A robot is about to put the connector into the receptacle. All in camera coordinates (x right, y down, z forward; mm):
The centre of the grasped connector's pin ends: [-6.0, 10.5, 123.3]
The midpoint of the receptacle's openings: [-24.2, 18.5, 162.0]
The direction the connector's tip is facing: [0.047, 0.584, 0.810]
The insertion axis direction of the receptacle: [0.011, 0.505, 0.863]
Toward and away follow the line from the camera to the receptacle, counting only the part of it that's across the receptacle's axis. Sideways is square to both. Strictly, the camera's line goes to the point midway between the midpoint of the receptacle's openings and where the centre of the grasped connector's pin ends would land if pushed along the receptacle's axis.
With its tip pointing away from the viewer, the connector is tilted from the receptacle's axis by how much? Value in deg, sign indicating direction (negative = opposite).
-6
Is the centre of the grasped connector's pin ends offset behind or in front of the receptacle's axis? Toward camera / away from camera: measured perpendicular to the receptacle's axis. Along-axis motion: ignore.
In front
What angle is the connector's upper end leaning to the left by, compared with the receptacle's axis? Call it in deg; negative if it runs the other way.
1
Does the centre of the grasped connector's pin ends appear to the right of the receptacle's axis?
Yes
